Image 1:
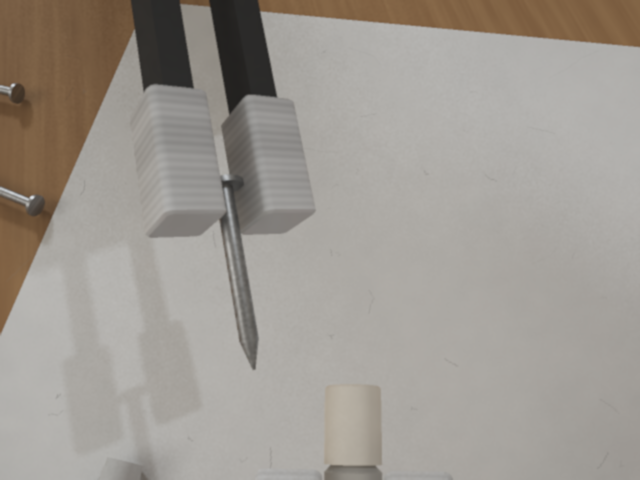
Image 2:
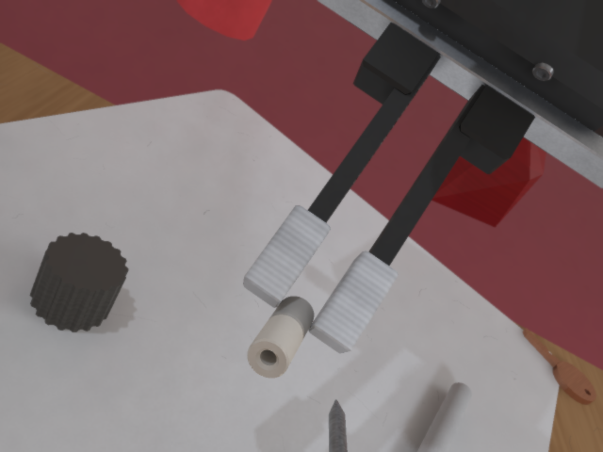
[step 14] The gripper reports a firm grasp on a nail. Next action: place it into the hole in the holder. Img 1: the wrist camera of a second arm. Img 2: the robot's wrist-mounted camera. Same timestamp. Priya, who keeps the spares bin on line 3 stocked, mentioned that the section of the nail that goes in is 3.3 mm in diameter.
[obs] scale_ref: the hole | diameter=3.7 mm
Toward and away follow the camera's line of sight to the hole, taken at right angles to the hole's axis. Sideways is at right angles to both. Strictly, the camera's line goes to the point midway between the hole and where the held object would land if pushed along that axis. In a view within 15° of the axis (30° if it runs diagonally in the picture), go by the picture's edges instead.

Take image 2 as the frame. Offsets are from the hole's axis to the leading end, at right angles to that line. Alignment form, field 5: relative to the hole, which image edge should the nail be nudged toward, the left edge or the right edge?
Left edge
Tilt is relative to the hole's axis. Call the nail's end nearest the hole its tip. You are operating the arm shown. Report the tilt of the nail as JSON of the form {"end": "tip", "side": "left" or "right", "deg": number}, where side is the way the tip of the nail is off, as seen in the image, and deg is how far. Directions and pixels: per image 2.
{"end": "tip", "side": "left", "deg": 12}
